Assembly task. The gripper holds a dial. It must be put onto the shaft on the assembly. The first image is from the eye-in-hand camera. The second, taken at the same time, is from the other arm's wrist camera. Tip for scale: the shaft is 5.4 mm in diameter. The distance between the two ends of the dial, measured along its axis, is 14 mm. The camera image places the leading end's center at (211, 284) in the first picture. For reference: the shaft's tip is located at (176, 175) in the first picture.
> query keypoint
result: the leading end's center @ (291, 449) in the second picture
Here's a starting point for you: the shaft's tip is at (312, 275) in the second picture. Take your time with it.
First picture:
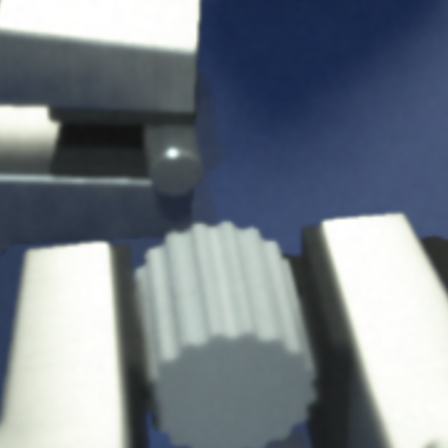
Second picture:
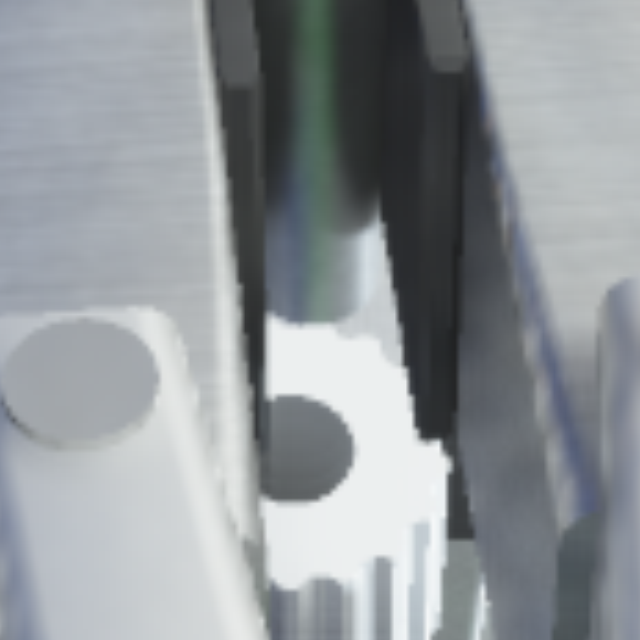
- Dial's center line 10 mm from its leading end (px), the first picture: (224, 361)
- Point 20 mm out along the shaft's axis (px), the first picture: (197, 309)
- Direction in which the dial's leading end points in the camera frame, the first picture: [-0.05, -0.64, 0.77]
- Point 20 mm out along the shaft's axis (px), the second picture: (313, 528)
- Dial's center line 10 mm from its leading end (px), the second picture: (293, 561)
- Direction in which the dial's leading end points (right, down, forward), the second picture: [-0.08, -0.66, -0.74]
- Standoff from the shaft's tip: 15.8 mm
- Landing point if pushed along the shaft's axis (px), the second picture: (288, 243)
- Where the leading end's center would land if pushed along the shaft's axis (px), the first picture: (193, 181)

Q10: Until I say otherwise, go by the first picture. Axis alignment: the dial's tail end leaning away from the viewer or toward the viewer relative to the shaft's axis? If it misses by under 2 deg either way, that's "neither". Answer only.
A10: neither

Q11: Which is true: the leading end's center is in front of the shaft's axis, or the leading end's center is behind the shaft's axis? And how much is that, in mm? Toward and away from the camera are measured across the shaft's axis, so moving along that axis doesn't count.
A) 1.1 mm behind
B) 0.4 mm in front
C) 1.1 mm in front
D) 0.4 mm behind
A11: A
